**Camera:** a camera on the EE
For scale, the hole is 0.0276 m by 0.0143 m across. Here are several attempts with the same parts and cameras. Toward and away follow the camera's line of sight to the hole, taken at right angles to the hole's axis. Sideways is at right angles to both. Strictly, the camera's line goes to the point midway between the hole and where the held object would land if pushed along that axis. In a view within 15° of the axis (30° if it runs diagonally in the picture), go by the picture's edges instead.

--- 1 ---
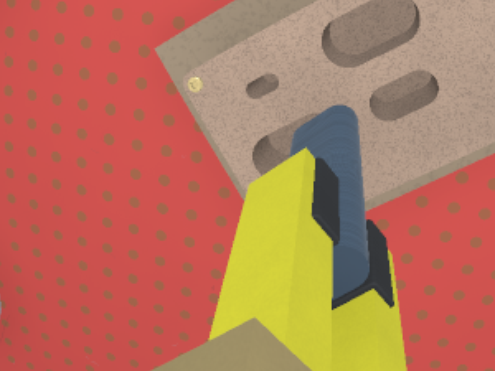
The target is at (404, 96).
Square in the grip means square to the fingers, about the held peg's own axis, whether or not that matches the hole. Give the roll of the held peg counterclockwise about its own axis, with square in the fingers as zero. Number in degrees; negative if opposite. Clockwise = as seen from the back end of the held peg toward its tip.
0

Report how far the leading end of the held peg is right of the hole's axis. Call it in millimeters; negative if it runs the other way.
-29.4

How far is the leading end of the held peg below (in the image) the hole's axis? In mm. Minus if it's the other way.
+12.8

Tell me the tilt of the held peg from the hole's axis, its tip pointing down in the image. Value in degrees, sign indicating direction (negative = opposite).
-7

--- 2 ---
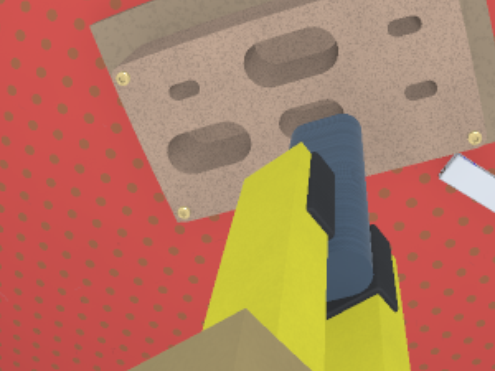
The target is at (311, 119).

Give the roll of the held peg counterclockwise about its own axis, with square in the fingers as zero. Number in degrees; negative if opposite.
-18

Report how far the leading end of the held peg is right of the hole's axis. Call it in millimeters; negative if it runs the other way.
+6.2

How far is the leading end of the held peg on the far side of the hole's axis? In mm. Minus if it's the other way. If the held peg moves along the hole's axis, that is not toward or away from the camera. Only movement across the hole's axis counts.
-3.0

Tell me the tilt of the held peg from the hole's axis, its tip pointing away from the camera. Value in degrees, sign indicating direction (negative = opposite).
+1

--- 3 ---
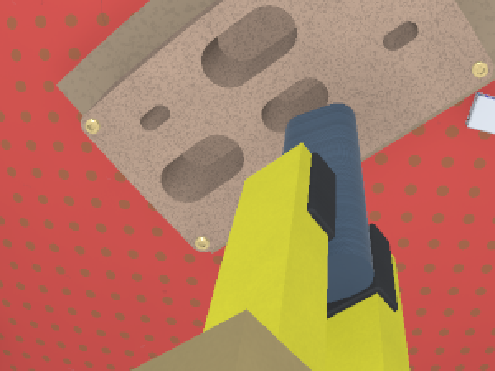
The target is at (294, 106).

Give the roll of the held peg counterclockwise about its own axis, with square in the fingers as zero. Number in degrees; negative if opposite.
-15

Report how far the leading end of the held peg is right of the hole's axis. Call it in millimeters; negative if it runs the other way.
+10.3

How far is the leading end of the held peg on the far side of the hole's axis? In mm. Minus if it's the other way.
+6.8

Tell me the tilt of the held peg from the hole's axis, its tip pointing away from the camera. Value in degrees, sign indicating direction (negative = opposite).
-1

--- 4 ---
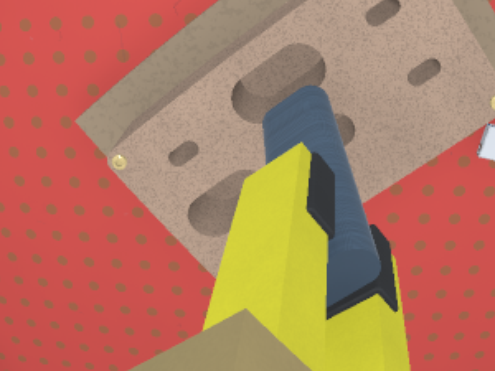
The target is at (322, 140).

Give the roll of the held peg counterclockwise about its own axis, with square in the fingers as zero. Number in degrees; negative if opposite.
0

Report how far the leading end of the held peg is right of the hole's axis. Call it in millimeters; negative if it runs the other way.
-9.7

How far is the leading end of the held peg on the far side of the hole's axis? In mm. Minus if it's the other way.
-12.7

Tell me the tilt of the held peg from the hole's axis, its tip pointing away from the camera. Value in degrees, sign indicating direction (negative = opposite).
-8

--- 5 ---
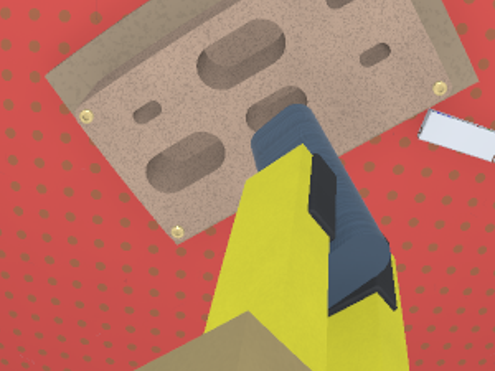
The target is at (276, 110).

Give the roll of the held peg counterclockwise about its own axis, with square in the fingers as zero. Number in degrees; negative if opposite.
+2

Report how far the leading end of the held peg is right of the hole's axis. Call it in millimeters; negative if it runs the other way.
+1.9

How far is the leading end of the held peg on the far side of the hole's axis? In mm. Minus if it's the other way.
-0.9

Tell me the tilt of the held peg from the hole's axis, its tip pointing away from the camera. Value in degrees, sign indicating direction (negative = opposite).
0

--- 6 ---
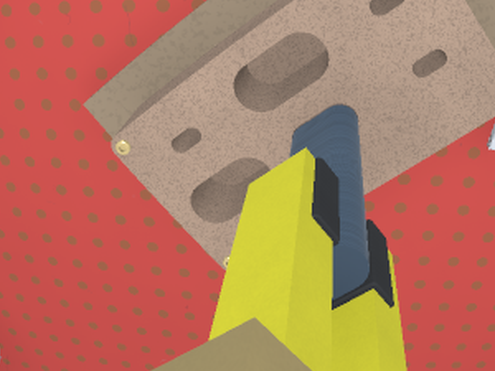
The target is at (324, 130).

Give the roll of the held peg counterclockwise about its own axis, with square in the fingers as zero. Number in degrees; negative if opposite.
0

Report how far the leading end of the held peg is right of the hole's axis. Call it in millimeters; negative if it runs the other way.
0.0

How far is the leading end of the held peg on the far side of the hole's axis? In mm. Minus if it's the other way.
0.0

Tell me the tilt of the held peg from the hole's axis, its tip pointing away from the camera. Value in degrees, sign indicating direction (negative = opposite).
0

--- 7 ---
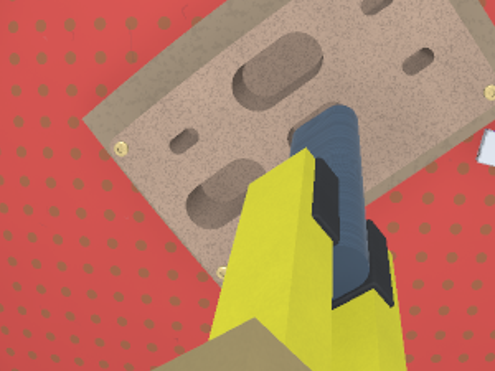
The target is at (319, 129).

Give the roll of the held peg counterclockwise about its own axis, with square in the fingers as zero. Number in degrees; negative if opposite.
0

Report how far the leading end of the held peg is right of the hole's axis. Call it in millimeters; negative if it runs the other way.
+2.1

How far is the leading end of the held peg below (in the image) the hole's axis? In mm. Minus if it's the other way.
-1.2

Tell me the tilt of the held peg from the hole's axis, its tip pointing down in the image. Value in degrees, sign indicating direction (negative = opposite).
-10

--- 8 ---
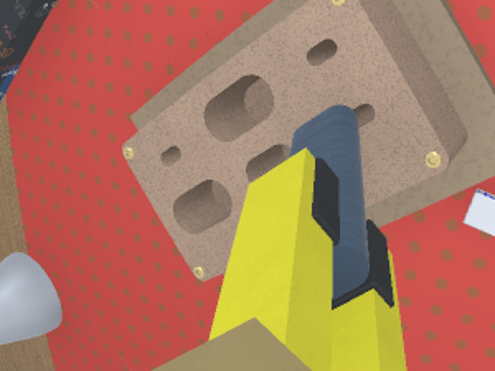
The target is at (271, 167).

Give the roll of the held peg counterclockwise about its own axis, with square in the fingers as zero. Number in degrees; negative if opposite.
0

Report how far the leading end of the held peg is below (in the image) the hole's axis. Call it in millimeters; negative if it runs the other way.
-1.0

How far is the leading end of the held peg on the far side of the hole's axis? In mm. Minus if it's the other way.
-33.5

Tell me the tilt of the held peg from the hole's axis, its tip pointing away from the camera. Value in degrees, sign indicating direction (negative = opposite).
+16
